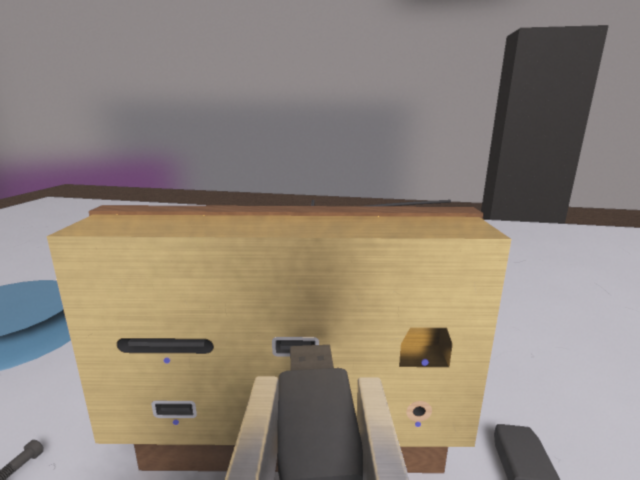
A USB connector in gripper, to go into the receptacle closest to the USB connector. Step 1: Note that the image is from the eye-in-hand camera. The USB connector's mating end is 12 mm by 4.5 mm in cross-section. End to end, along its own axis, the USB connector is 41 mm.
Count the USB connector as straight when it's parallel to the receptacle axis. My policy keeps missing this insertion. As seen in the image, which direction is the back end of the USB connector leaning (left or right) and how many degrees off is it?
Right, 5 degrees
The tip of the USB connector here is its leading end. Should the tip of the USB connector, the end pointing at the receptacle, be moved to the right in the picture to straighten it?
Yes
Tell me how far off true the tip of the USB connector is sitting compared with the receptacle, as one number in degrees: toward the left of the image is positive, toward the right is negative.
5°
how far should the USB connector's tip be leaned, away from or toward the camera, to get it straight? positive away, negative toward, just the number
+6°
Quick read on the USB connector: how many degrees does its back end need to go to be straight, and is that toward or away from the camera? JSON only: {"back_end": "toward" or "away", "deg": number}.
{"back_end": "toward", "deg": 6}
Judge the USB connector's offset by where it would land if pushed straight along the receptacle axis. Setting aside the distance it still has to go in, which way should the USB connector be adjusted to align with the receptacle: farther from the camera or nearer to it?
Farther
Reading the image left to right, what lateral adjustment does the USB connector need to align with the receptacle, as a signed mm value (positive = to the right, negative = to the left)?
-4.5 mm
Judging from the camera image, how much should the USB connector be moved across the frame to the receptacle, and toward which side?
4.5 mm toward the left
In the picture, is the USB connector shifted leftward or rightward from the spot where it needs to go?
It's shifted rightward.
